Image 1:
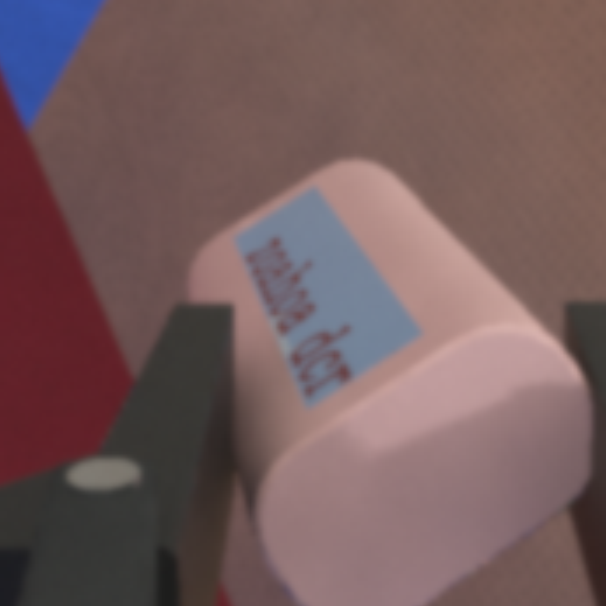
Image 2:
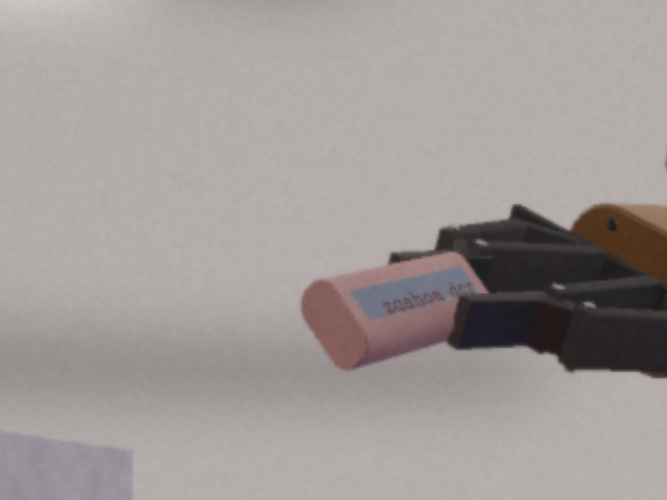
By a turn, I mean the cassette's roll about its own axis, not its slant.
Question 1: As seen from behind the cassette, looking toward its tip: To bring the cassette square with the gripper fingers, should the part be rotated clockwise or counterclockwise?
Clockwise
